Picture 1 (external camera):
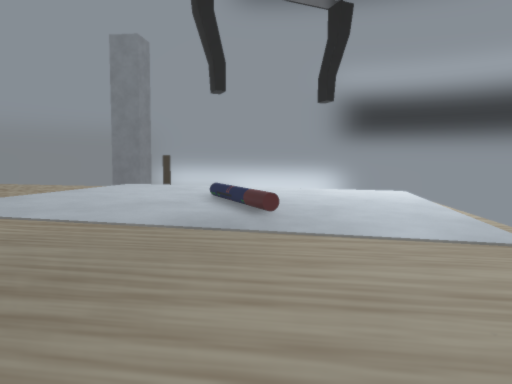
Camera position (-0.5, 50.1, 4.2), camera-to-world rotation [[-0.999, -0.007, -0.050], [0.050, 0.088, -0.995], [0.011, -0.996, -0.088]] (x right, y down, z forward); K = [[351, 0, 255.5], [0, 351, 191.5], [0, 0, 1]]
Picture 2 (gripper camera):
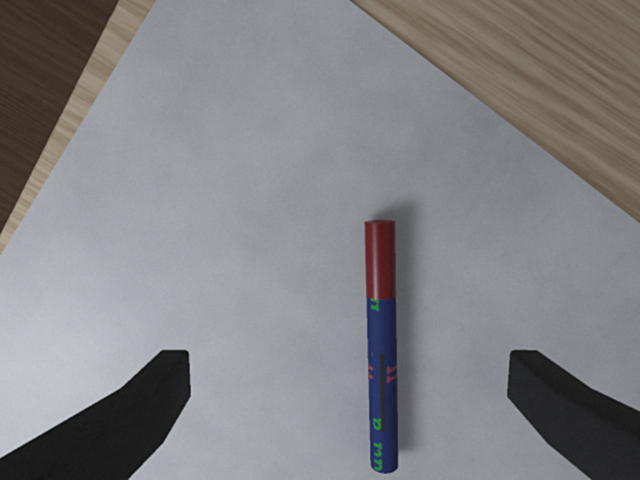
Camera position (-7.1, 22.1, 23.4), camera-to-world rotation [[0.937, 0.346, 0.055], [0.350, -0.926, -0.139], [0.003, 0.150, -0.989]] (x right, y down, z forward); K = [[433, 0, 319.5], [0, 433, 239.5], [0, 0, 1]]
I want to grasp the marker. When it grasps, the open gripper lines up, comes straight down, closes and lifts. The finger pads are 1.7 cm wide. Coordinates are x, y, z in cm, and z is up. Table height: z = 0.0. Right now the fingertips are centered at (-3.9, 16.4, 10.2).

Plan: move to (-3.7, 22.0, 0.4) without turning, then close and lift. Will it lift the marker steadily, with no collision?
No.

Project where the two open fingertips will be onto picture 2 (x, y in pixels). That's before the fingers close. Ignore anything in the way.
(281, 198) and (475, 198)

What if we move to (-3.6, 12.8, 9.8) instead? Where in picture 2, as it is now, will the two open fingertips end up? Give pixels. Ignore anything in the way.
(169, 463) and (467, 463)

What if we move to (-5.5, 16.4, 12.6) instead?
(106, 395) and (492, 395)
